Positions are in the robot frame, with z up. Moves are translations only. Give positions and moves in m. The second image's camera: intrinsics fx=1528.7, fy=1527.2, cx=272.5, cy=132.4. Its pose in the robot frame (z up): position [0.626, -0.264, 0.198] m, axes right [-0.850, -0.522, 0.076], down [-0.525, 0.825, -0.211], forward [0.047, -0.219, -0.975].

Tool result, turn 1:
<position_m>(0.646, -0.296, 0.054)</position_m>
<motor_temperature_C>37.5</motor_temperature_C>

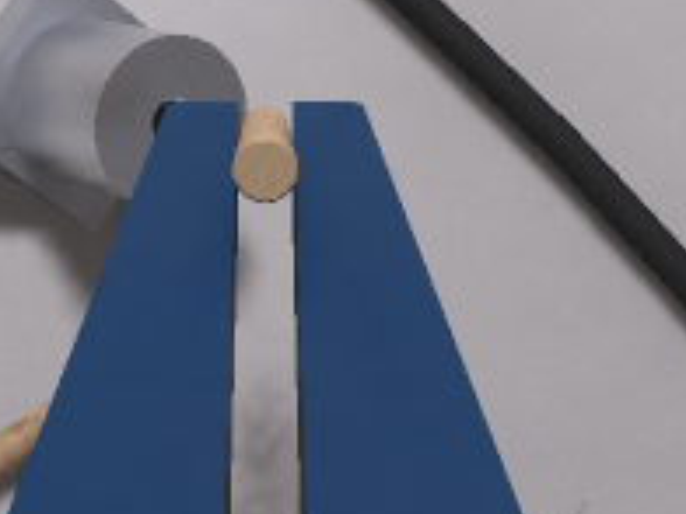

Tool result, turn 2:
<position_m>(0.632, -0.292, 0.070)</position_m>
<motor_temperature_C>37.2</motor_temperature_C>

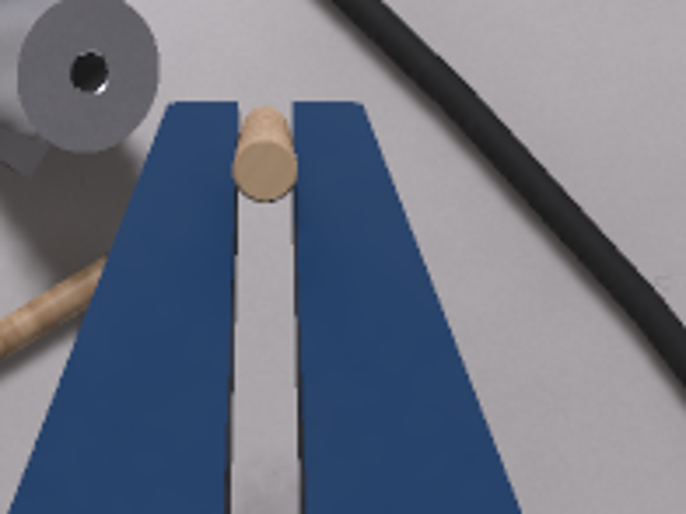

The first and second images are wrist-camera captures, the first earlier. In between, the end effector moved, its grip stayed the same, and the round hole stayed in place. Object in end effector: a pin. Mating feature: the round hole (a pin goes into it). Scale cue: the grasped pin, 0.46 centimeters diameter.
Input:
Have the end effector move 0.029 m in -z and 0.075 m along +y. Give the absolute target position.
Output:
(0.632, -0.217, 0.041)
